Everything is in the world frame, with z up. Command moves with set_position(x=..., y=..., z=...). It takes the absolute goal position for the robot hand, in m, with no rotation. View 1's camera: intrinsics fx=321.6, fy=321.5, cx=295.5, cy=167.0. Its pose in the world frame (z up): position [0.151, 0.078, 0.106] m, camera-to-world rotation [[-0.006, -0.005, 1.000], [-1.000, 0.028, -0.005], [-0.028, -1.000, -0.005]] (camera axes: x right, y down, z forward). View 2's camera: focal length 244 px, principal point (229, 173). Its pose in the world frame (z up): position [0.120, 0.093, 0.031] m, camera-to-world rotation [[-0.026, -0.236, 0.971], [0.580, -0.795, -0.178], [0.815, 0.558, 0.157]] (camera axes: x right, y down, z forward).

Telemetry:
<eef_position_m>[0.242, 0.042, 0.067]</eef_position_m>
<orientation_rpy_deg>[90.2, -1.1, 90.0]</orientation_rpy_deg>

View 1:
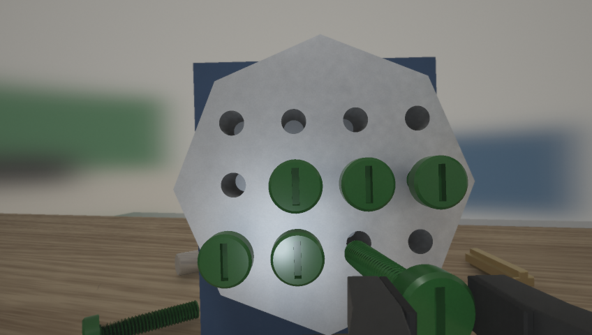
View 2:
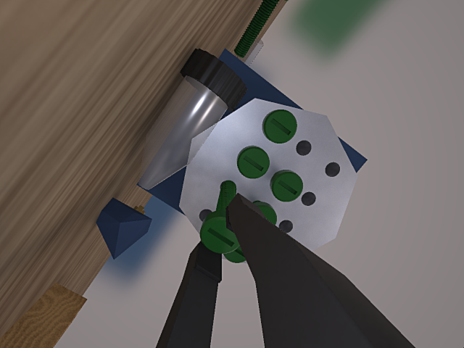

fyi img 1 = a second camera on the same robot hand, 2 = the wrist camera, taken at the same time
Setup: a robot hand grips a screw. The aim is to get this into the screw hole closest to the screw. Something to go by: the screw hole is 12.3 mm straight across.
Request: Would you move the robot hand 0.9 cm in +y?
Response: set_position(x=0.242, y=0.051, z=0.067)
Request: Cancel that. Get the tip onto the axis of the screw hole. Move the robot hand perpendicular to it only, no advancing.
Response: set_position(x=0.242, y=0.039, z=0.068)
